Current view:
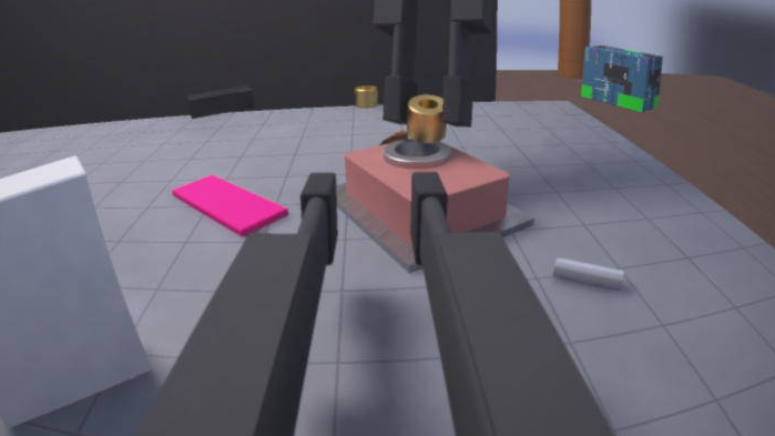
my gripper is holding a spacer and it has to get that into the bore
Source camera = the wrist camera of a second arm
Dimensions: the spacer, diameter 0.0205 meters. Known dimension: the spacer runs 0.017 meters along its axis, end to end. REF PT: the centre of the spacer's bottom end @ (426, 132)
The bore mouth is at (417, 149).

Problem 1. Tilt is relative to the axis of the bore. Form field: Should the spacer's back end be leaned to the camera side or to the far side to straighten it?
The back end should be leaned 14° to the far side.

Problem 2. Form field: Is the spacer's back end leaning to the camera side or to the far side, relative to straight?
The back end leans 14° to the camera side.

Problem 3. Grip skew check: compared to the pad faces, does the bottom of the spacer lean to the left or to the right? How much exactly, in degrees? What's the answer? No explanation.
Left, 12°

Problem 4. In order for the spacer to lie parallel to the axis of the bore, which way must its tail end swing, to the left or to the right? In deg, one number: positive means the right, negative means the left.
-4

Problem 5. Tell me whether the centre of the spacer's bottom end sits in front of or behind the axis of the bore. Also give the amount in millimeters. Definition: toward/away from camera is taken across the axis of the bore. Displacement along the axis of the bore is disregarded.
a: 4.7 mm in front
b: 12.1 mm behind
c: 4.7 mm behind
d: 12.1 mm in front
b

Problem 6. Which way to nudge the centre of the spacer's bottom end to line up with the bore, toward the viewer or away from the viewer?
Toward

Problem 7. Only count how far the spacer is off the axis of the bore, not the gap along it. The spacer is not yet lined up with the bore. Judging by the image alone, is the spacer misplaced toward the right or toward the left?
Toward the right

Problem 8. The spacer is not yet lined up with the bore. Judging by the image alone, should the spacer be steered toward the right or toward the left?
Toward the left
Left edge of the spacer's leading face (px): (406, 131)
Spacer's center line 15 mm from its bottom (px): (428, 107)
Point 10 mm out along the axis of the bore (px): (417, 129)
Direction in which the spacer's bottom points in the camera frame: [0.00, 0.81, 0.59]
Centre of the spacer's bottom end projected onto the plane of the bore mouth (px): (426, 141)
